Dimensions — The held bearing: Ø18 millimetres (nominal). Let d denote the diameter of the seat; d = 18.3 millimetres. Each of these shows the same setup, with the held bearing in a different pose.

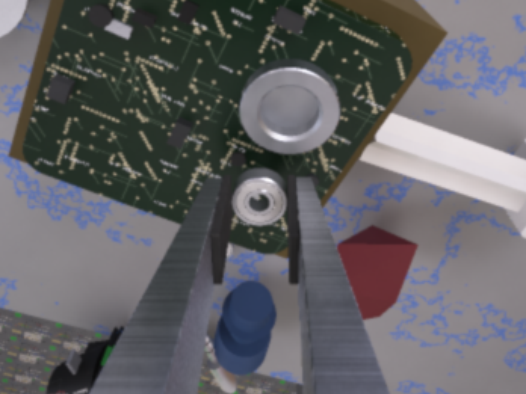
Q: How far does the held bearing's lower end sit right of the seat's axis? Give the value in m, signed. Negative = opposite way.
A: -0.0083
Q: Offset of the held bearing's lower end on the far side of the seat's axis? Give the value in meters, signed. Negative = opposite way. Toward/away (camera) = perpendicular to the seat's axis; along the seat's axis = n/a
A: 0.0302
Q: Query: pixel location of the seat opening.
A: [289, 113]

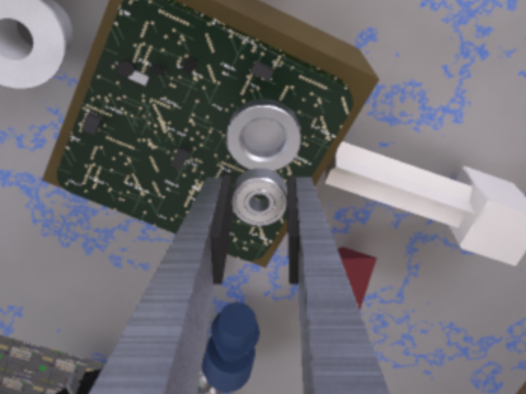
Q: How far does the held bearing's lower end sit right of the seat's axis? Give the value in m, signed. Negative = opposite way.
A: 0.0000
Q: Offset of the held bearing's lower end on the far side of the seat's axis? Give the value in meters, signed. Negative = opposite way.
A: 0.0000
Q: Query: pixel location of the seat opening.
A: [263, 140]

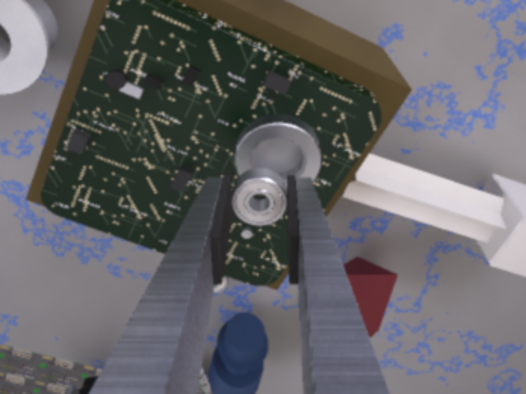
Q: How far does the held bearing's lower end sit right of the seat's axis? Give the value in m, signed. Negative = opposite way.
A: -0.0059
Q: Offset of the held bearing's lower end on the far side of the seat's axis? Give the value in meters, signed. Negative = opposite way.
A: 0.0039
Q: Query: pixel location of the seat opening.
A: [278, 161]

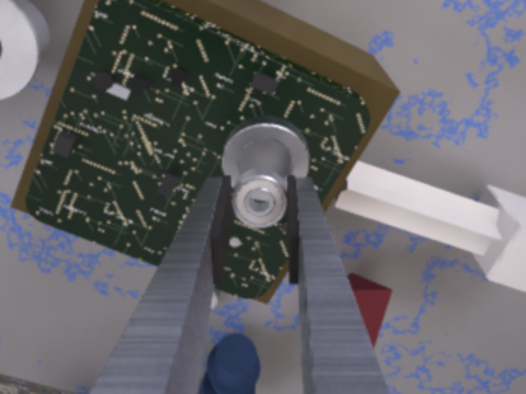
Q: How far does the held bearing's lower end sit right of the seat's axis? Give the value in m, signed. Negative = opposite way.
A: -0.0013
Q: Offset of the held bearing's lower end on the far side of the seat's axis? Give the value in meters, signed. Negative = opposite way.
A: 0.0051
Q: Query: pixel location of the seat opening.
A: [265, 164]
